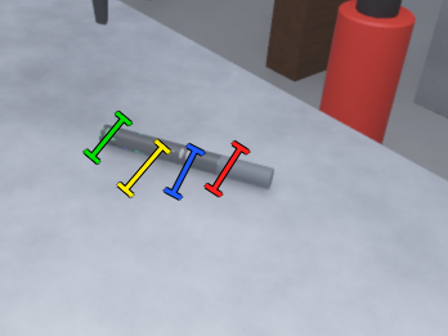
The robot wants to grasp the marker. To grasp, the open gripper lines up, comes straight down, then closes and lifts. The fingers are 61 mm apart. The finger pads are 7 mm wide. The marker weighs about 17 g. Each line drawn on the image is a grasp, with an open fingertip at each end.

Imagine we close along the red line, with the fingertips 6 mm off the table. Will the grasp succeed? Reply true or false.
true
